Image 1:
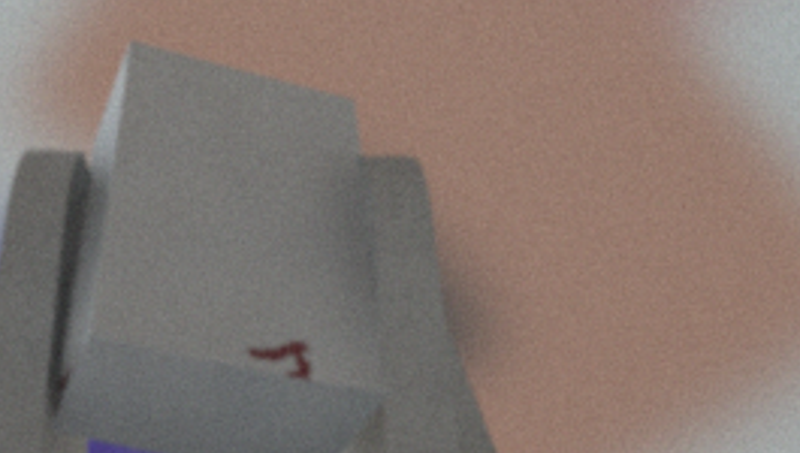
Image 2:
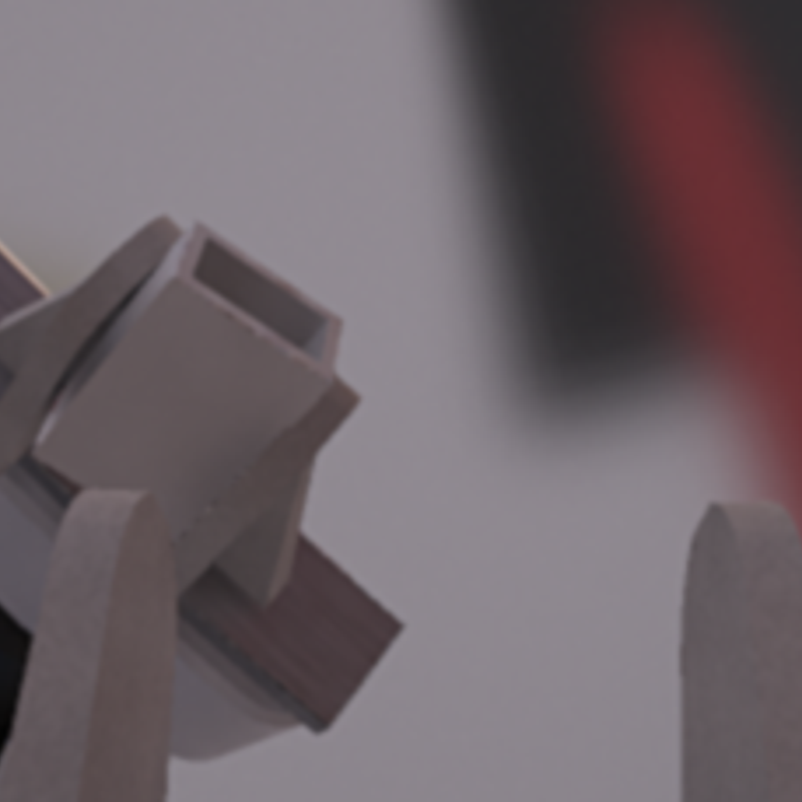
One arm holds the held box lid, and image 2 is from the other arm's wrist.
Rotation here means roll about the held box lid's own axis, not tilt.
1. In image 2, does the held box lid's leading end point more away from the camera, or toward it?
toward
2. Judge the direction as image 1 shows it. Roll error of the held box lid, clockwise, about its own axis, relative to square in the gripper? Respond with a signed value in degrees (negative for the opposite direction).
+18
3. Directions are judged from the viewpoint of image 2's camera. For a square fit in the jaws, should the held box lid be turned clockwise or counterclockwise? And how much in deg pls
clockwise, 18°
